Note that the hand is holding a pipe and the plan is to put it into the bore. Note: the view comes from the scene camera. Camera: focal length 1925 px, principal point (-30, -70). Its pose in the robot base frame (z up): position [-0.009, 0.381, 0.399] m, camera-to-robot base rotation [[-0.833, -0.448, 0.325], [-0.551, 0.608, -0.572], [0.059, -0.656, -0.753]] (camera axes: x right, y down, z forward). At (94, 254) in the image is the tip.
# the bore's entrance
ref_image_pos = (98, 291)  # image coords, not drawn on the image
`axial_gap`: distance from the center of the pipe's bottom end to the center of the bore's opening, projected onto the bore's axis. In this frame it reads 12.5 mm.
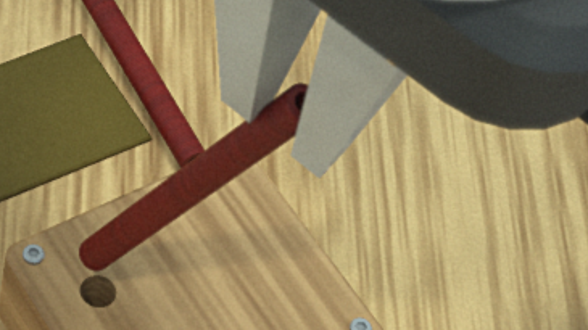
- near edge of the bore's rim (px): (94, 307)
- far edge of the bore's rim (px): (101, 275)
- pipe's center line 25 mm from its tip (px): (141, 220)
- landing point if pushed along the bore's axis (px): (88, 284)
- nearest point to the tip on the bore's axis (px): (104, 261)

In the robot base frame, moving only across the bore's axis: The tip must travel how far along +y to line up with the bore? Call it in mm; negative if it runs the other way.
0.4

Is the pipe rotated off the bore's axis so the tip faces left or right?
left

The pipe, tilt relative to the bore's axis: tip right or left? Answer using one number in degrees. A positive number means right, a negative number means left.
-19

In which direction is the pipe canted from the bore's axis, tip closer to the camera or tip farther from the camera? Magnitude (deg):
10° farther

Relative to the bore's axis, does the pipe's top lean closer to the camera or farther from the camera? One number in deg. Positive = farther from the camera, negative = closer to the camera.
-10

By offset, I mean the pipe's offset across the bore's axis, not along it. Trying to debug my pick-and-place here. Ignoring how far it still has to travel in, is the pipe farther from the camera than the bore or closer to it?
Farther

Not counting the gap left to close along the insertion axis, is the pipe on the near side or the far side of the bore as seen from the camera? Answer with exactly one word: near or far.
far

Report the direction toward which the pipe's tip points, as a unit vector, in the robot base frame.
[0.36, -0.04, -0.93]

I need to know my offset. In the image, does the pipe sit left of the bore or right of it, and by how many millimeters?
Left of it, 2.4 mm

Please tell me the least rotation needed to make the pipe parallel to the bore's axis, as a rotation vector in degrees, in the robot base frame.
[3, 21, 0]
